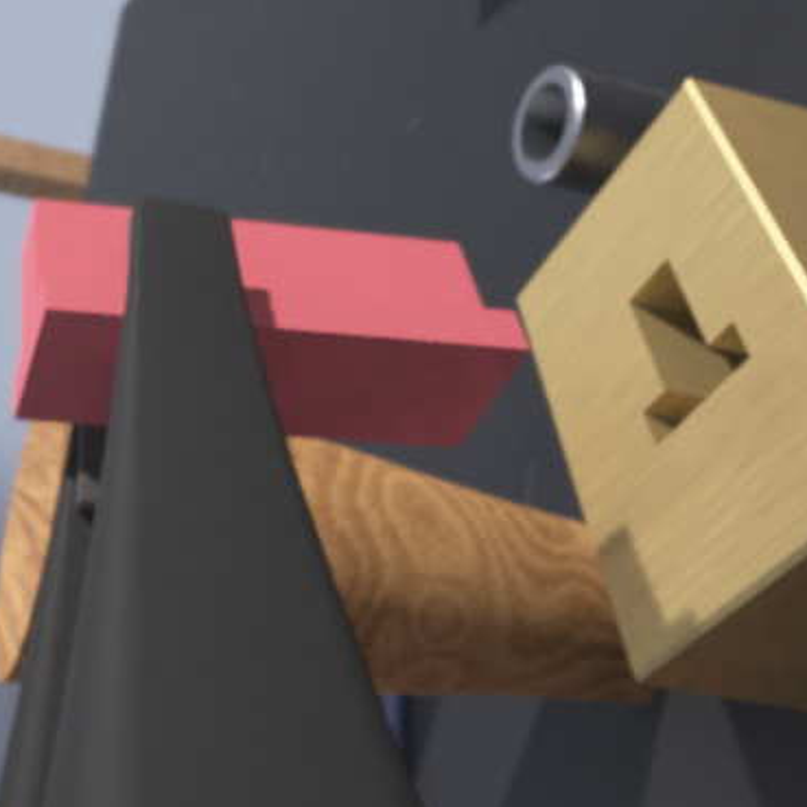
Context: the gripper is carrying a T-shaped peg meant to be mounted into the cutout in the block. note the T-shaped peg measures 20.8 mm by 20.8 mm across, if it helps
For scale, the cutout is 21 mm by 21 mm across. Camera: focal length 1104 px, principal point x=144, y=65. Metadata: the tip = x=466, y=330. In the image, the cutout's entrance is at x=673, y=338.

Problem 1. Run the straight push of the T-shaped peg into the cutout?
Not yet. Swing the T-shaped peg's back end 6° toward the top of the picture, pivoting on its tip. Move the T-shaped peg 4.8 mm toward the top of the picture and 4.6 mm away from the viewer. Then guide it straight in.
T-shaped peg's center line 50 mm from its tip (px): x=85, y=297
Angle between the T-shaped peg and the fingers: 85°
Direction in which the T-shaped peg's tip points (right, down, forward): [0.97, 0.13, 0.21]
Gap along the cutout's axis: 32.9 mm
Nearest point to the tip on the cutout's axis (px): x=455, y=290
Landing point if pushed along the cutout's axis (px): x=691, y=378
